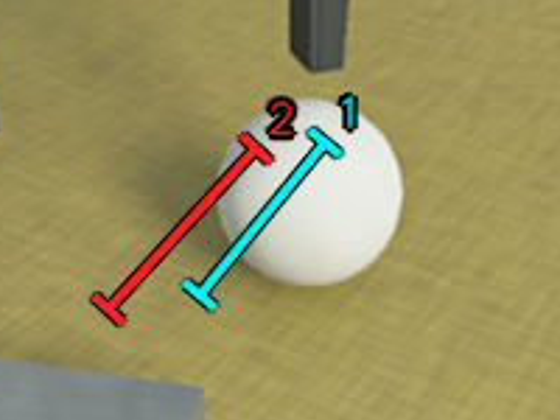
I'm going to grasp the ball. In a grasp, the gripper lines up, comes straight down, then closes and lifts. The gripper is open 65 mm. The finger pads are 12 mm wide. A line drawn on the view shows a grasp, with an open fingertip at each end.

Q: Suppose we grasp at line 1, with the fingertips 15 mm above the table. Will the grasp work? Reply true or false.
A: true
